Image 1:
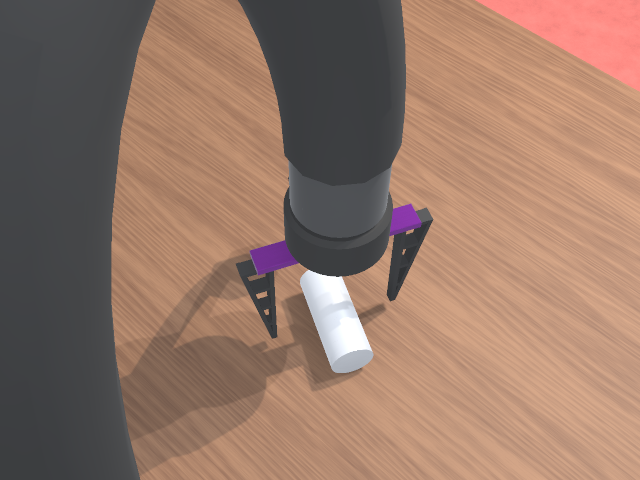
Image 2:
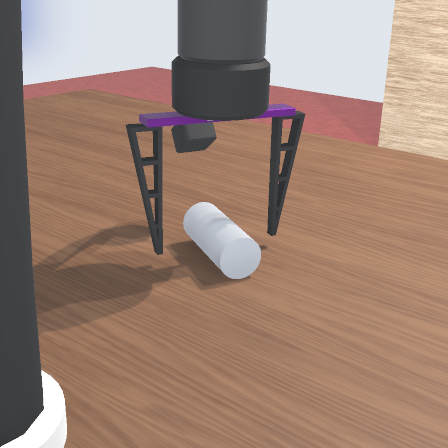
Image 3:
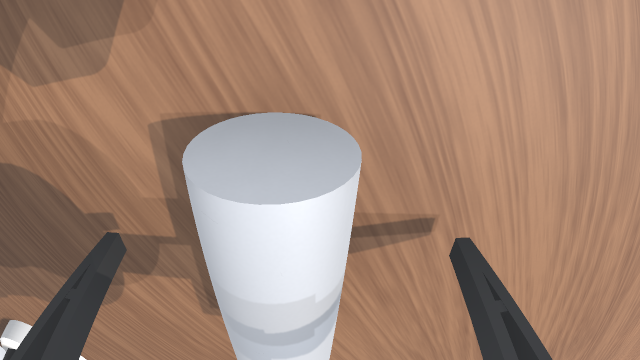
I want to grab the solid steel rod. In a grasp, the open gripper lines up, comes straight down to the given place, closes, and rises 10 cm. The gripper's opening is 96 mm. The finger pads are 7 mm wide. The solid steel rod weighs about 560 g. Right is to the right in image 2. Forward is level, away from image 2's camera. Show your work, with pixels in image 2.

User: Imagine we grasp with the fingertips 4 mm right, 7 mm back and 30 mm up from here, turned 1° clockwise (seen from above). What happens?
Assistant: Open fingertips: [165, 220] and [277, 204]
Their height above the table: 40 mm
Way in: clear.
Between the pads: nothing. They close 6 mm short of it.
Answer: The fingers miss it, and close on air.
